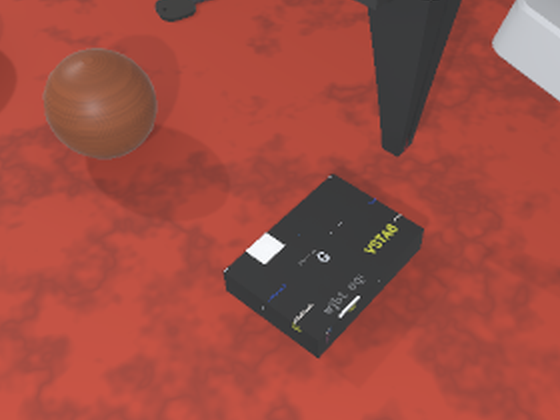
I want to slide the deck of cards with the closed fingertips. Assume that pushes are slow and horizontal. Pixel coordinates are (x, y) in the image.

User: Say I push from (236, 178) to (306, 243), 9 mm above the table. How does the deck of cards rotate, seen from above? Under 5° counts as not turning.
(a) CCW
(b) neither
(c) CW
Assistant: b
